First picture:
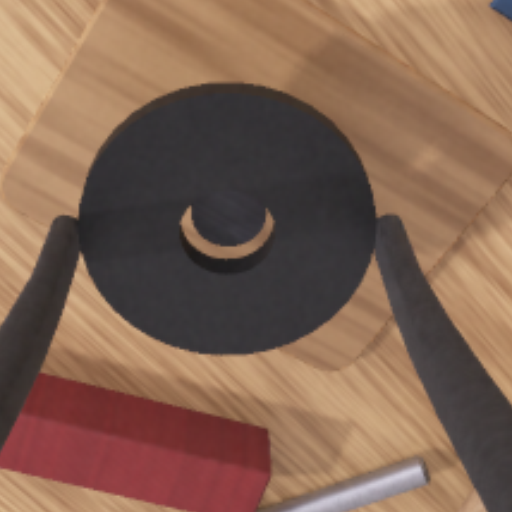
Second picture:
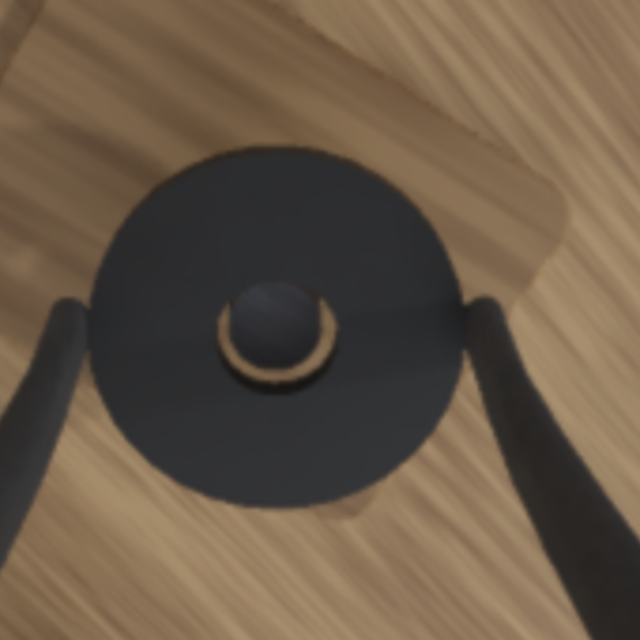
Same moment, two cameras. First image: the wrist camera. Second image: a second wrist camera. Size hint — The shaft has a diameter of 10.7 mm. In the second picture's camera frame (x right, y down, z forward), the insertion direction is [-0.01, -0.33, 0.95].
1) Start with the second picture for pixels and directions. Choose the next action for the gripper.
It's lined up and straight, so push it straight on.
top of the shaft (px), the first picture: [228, 214]
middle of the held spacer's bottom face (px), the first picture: [227, 218]
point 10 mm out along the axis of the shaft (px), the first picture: [228, 249]
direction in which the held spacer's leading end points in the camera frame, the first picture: [-0.01, -0.47, 0.88]
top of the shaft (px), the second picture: [275, 327]
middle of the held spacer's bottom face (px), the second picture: [276, 326]
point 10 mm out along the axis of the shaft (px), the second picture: [275, 359]
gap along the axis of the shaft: 0.7 mm
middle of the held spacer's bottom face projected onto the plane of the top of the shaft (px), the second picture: [276, 324]
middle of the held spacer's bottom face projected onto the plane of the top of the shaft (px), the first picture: [227, 216]
